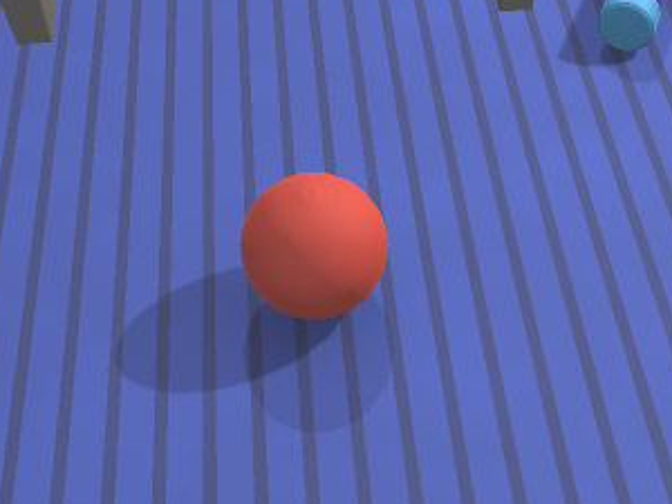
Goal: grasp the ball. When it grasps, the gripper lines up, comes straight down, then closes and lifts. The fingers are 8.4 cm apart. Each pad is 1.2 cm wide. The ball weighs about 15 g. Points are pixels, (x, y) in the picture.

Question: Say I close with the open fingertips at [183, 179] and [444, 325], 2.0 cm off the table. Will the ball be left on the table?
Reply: No
